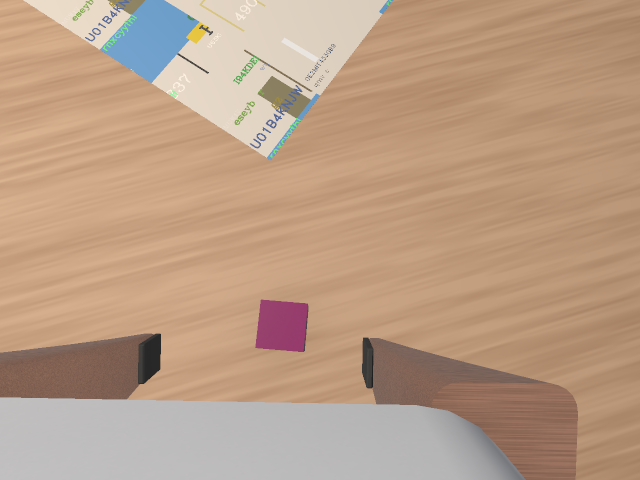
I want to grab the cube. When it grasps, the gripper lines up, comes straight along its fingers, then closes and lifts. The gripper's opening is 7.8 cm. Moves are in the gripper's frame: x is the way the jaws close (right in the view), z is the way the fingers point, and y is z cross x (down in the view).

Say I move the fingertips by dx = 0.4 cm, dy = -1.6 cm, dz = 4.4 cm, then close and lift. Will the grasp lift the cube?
Yes.

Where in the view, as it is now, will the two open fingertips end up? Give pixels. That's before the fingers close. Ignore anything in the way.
[202, 292] and [361, 295]

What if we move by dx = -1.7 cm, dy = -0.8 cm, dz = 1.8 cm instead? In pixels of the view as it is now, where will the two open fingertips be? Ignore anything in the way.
[137, 318] and [318, 322]

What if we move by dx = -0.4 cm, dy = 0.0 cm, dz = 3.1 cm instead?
[177, 331] and [346, 334]
